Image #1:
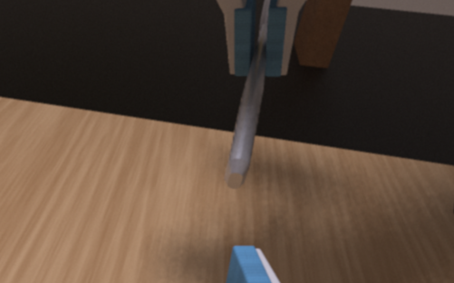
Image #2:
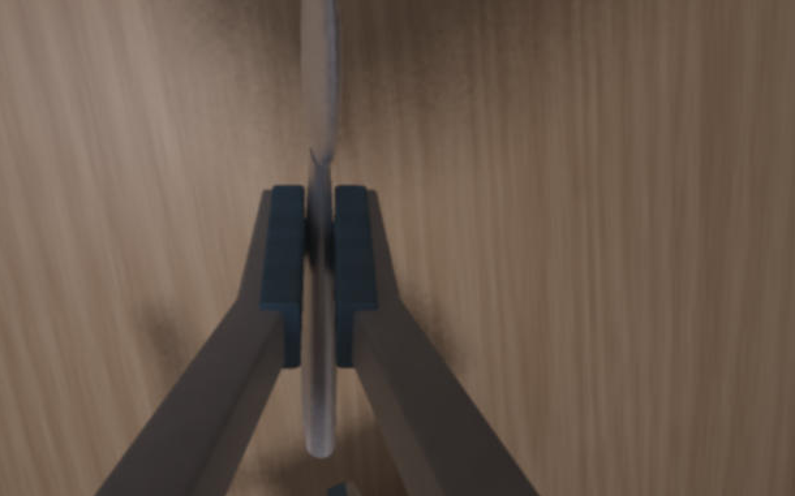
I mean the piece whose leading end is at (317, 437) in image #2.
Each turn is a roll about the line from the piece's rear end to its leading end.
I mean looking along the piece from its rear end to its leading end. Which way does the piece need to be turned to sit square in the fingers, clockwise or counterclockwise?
clockwise
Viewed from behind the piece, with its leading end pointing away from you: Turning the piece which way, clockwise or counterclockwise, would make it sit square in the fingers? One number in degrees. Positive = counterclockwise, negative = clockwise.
-10
